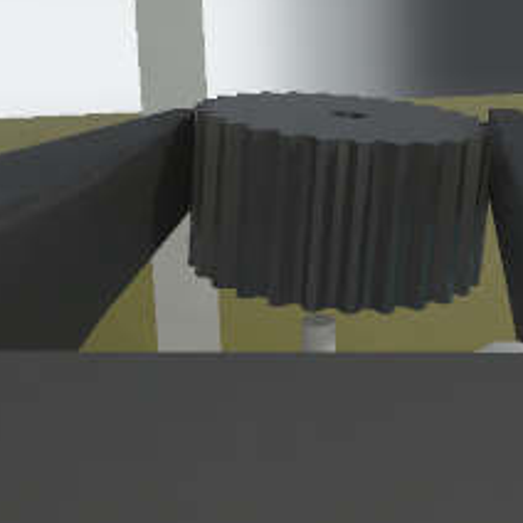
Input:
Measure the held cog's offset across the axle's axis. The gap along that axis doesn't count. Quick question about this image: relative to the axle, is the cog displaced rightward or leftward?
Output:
It's displaced rightward.

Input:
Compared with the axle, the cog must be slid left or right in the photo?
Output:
Left

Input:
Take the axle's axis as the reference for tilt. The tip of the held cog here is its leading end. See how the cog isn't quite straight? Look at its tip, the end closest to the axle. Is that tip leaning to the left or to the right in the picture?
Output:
Left
